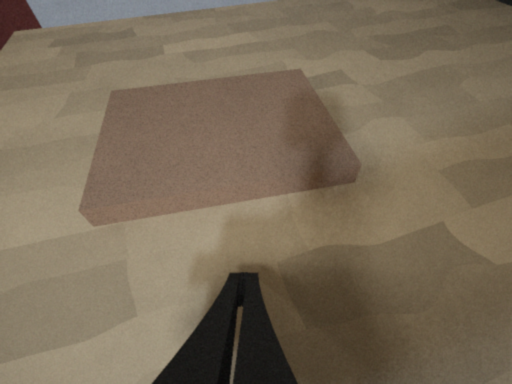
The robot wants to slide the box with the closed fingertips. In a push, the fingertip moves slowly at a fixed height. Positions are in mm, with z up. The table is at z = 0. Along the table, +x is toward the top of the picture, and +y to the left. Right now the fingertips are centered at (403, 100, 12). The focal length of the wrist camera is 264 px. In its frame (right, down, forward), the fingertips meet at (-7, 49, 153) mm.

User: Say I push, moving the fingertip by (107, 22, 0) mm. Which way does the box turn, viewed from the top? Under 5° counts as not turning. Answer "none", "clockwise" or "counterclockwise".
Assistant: none

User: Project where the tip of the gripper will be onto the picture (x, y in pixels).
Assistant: (221, 151)

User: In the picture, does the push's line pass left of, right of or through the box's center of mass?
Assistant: Through it
